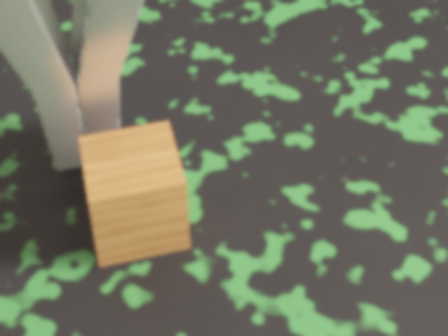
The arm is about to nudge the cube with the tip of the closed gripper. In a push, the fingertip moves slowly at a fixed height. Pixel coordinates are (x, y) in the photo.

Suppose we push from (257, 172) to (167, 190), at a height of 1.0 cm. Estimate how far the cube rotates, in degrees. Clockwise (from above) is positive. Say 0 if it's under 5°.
0
